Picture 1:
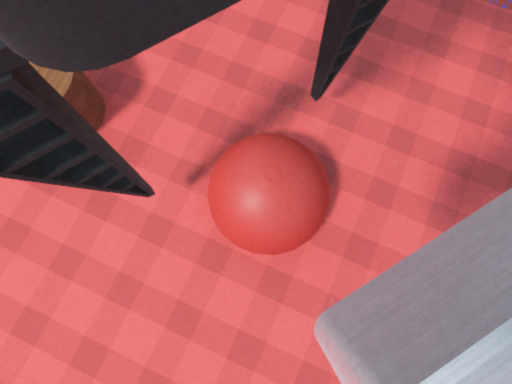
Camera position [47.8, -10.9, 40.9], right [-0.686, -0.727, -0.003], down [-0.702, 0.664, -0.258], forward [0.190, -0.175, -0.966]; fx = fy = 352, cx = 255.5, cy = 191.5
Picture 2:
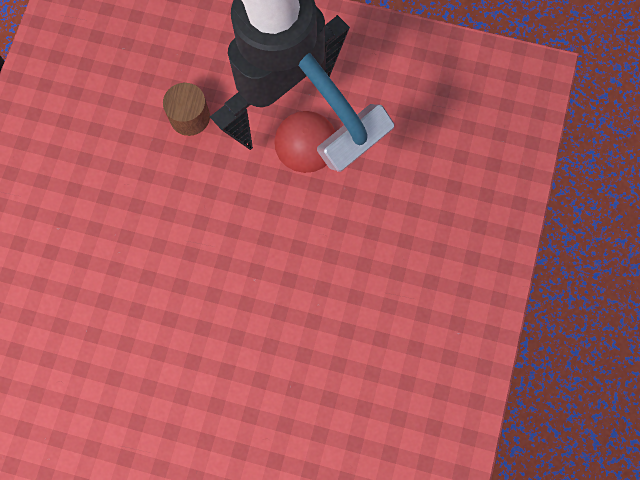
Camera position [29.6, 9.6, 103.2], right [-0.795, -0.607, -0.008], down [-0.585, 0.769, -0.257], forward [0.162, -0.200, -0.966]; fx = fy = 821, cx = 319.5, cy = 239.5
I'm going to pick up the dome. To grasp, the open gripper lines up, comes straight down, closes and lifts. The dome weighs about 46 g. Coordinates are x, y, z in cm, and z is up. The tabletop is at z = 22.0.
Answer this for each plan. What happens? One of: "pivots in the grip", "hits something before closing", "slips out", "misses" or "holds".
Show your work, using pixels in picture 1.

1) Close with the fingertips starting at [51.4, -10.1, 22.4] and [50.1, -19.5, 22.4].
Open fingertips: [199, 242] and [339, 146]
Their height above the table: 0.4 cm
Way in: clear.
The fingers overlap it by 3.0 cm from their tips.
Width at the pads: 6.5 cm
Once gripped, the pads press on it about 5° from head-on.
Weight: about 46 g
Center of mass: [269, 188], 0.1 cm horizontally from the middle of where it's gripped
The pads can hold that.
Answer: holds
